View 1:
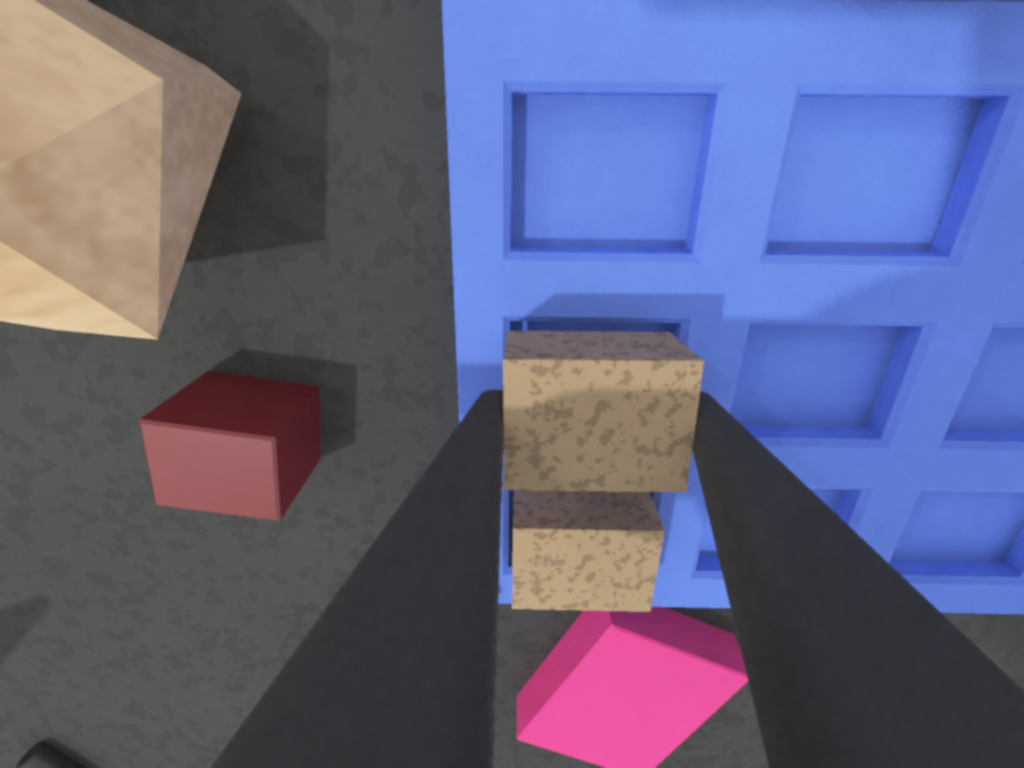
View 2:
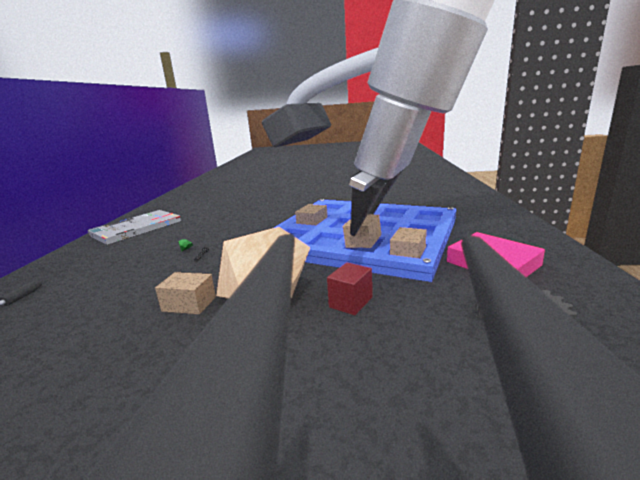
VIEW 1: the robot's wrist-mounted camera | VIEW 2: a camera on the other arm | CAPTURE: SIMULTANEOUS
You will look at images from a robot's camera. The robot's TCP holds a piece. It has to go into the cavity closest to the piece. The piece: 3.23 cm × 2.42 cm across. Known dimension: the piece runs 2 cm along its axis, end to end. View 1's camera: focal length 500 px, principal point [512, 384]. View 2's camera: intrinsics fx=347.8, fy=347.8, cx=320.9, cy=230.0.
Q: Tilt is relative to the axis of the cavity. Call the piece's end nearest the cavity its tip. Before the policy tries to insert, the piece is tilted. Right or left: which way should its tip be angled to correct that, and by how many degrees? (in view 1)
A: Right, 2 degrees
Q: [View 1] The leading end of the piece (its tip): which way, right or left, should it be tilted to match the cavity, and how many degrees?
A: Right, 2°
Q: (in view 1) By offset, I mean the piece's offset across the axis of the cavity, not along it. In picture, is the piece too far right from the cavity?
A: No
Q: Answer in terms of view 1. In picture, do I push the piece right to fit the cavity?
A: Yes
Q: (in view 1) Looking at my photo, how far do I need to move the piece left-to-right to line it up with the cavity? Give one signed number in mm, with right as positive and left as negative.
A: +1.5 mm
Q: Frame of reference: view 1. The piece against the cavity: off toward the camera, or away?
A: toward the camera
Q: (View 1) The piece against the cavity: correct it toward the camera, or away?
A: away
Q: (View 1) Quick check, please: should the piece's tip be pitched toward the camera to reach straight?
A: Yes
